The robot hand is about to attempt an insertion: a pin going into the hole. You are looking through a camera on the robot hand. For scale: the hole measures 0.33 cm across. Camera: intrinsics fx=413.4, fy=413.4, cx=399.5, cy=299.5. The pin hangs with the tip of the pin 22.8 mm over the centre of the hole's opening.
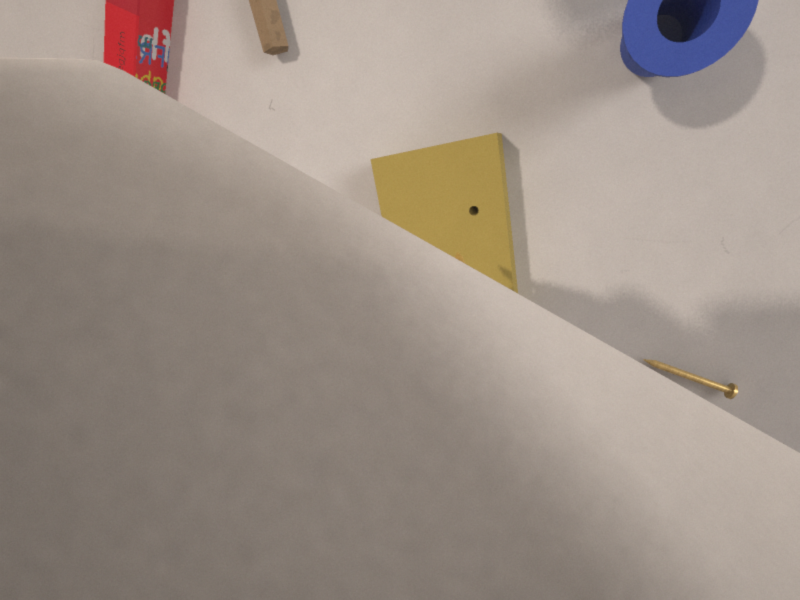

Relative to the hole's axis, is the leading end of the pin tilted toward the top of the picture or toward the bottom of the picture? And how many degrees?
up, 9°
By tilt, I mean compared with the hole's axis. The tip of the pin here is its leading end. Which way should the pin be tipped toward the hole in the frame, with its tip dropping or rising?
dropping
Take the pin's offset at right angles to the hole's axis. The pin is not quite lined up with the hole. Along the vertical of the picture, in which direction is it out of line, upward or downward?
Downward
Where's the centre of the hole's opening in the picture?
(473, 210)
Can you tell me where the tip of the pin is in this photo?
(457, 253)
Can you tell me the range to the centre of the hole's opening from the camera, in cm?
14.4 cm
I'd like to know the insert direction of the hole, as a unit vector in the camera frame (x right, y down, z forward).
[0.32, -0.34, 0.88]
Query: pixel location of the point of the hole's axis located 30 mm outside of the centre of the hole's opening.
(455, 227)
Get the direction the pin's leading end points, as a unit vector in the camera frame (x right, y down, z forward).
[0.02, -0.50, 0.87]
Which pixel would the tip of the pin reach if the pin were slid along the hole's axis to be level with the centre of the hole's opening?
(470, 237)
